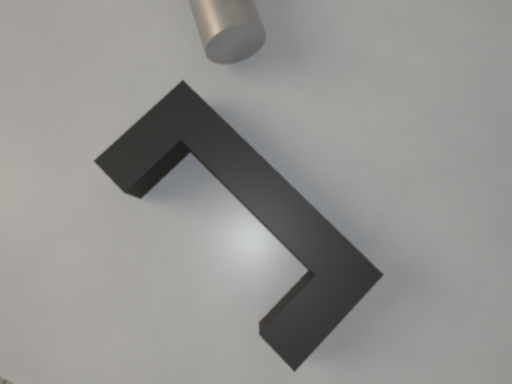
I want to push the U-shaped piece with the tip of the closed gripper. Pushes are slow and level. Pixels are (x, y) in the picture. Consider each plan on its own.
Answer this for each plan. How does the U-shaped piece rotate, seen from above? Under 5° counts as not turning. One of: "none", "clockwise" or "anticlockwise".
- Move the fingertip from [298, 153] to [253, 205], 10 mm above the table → none
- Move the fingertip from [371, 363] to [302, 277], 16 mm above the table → none
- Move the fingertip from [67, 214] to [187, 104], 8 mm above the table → clockwise
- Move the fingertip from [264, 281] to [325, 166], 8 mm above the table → anticlockwise
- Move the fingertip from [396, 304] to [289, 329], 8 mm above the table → clockwise
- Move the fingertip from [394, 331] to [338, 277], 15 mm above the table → none
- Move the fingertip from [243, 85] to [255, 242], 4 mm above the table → none
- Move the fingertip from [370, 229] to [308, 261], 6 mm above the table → clockwise
